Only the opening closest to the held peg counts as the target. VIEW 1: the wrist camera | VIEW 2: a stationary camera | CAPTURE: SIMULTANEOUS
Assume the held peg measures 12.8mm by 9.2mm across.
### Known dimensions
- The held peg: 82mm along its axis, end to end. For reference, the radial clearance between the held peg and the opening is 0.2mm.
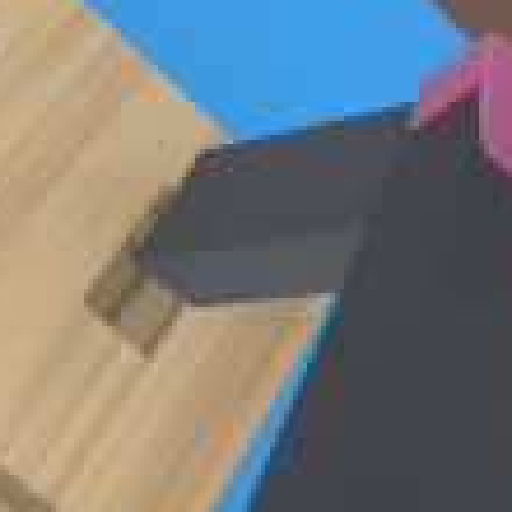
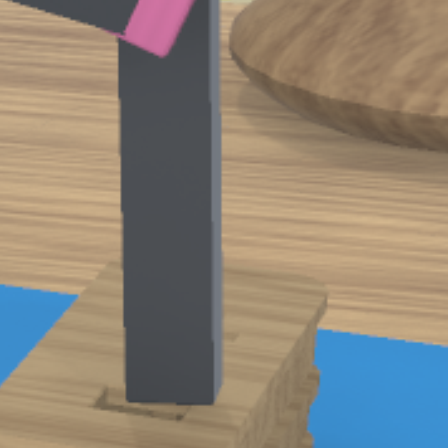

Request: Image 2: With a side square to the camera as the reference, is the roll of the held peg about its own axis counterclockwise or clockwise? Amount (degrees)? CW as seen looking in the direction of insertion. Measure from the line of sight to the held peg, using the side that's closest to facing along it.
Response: clockwise, 9 degrees
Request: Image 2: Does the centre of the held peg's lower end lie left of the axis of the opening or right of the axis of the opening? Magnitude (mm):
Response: right, 4.5 mm
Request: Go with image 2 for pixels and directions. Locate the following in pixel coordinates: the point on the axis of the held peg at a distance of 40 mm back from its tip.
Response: (170, 129)
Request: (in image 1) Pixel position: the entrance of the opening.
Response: (159, 269)
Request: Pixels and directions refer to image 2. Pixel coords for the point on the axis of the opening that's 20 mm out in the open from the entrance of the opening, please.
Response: (152, 274)
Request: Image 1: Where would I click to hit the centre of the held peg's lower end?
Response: (195, 227)
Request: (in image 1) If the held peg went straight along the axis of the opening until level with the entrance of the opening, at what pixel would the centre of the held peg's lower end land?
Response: (185, 230)
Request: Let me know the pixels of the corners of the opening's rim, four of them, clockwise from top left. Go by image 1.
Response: (166, 187), (226, 241), (151, 356), (84, 300)
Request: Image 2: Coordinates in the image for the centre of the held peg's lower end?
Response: (174, 394)
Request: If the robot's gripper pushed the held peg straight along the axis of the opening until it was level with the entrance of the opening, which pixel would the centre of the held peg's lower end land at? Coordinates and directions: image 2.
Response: (173, 406)
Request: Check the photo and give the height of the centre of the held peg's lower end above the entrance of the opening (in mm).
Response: 2.0 mm
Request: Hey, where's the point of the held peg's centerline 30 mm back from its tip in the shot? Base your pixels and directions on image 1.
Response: (353, 201)
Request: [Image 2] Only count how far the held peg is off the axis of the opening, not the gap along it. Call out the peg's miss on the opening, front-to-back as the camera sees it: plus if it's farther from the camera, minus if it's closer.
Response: -1.0 mm
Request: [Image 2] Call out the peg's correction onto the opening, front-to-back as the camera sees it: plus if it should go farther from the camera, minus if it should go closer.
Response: +1.0 mm
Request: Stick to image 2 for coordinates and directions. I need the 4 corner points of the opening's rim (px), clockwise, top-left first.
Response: (107, 384), (195, 397), (178, 420), (90, 407)
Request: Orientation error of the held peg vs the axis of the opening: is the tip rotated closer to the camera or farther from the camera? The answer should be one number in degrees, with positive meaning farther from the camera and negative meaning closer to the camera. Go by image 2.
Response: -1
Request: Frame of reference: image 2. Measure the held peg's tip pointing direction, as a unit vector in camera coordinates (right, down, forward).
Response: [0.08, 0.92, 0.39]
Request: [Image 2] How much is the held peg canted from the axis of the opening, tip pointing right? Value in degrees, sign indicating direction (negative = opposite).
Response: 5
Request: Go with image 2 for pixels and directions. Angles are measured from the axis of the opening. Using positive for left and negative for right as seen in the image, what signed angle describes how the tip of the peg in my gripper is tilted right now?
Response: -5°
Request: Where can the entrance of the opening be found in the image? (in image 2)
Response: (142, 402)
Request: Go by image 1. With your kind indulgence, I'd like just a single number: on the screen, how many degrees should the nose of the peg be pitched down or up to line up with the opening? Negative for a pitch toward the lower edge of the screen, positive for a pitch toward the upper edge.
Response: -3°
